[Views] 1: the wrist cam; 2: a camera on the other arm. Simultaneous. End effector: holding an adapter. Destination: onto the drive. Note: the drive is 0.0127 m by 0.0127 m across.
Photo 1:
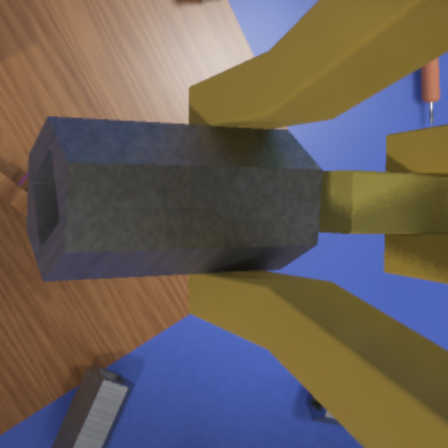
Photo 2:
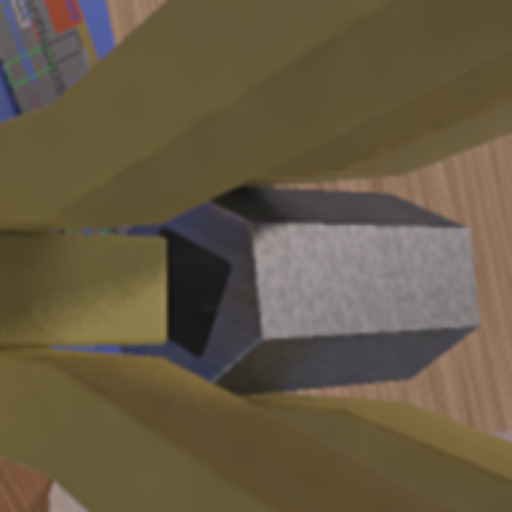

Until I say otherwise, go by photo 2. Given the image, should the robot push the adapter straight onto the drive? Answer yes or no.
No. Roll the adapter 24° clockwise, as seen from its tail end. Move the adapter 2 mm closer to the camera. Then push it straight on.
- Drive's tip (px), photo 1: (331, 201)
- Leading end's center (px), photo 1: (284, 200)
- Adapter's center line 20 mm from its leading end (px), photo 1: (194, 200)
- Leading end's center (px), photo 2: (180, 291)
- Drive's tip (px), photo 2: (128, 290)
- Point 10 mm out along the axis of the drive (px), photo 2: (187, 290)
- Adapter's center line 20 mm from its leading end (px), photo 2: (281, 288)
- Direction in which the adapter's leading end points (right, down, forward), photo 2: [-0.78, 0.01, -0.62]
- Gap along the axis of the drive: 10 mm
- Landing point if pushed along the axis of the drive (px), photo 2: (120, 290)
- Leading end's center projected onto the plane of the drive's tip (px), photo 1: (326, 201)
